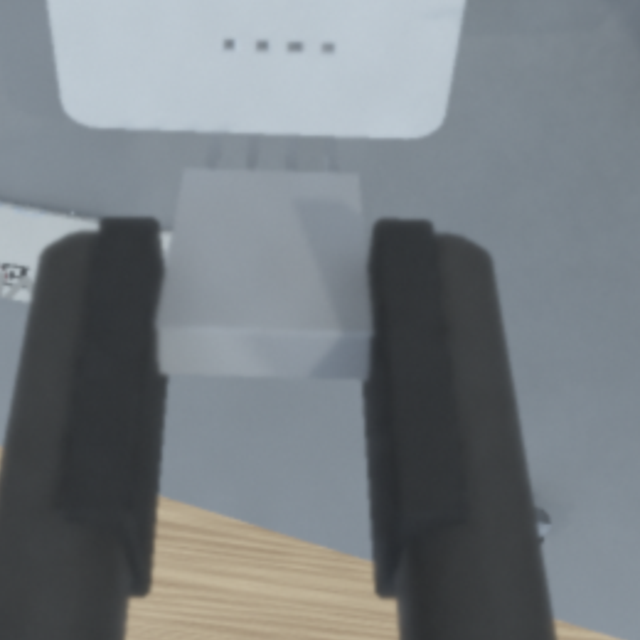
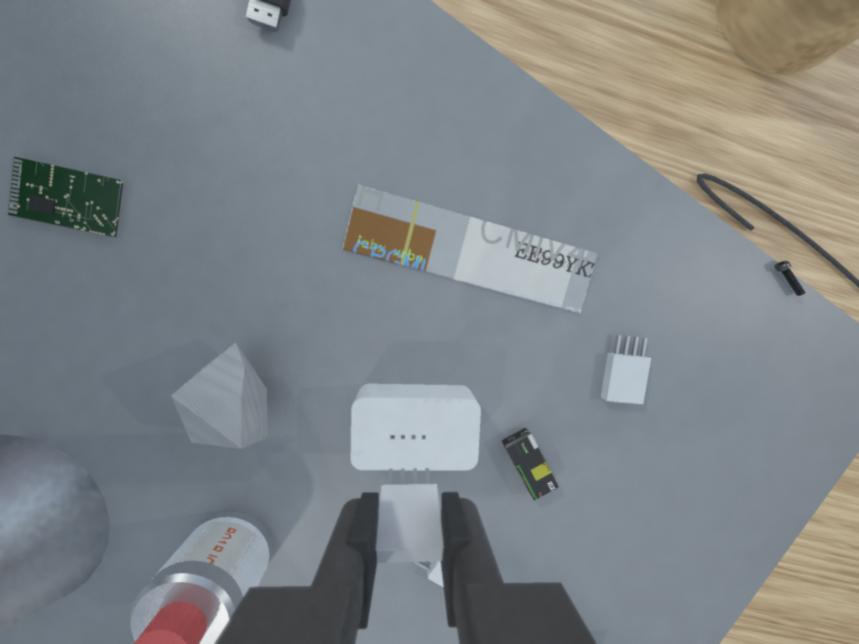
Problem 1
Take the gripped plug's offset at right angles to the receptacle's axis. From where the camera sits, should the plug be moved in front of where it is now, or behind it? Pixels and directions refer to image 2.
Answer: in front

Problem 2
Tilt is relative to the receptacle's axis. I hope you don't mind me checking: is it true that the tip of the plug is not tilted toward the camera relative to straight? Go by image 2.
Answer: No
